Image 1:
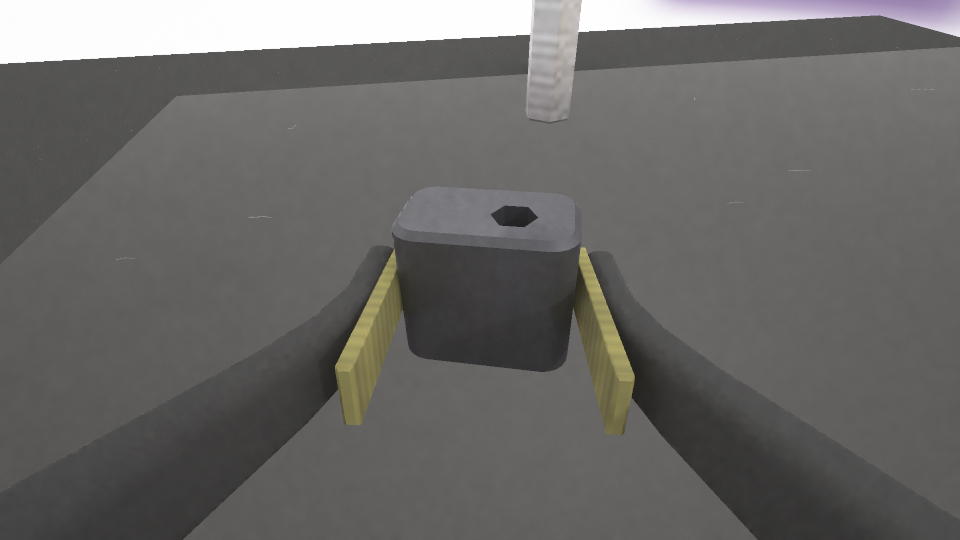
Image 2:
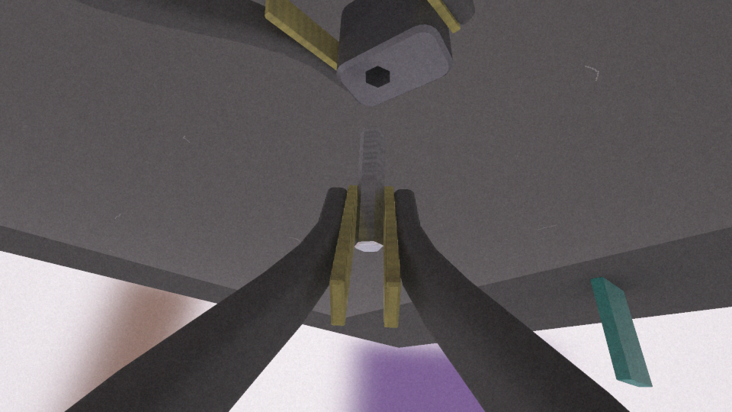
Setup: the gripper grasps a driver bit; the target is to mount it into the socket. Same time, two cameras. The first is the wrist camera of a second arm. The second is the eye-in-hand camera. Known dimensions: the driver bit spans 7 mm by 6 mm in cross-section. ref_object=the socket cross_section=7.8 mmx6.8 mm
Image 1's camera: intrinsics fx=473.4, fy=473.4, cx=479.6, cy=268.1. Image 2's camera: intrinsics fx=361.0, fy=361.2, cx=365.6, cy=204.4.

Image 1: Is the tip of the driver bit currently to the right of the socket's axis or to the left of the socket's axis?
Right
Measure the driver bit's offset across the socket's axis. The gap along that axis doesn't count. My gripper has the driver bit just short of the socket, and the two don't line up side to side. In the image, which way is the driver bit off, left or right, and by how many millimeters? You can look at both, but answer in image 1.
Right, 4.3 mm
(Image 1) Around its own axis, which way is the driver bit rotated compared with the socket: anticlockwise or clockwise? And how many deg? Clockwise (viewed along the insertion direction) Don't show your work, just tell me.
Clockwise, 20 degrees
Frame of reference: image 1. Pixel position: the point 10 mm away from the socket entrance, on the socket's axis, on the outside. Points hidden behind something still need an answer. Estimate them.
(515, 156)
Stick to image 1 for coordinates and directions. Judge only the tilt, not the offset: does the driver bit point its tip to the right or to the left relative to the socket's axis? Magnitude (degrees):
Left, 1 degree
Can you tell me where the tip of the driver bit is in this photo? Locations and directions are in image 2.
(373, 132)
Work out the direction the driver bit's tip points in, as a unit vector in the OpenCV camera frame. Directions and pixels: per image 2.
[0.04, -0.89, 0.45]
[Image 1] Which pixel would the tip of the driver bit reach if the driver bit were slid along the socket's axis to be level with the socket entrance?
(540, 204)
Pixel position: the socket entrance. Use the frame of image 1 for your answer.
(514, 215)
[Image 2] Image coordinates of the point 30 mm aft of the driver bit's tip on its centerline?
(369, 234)
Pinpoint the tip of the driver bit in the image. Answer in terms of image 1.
(546, 117)
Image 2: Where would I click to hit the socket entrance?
(377, 77)
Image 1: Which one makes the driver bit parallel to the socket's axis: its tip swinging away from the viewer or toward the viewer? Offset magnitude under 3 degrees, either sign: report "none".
none
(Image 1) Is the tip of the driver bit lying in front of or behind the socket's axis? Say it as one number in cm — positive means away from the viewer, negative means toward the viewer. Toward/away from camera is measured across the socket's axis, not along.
0.42
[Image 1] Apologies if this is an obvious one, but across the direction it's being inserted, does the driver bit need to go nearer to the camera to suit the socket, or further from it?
nearer
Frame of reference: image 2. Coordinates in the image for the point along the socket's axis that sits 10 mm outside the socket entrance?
(377, 104)
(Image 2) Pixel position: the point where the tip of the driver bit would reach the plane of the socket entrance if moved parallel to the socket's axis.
(373, 93)
